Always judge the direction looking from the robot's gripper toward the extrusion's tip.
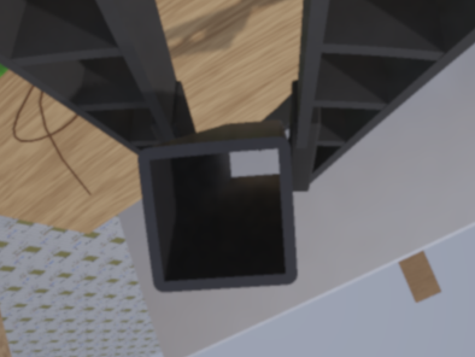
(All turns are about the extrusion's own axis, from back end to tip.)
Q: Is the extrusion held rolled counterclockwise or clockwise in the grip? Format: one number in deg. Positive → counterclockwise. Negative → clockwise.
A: 5

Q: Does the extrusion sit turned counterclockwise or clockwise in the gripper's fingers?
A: Counterclockwise
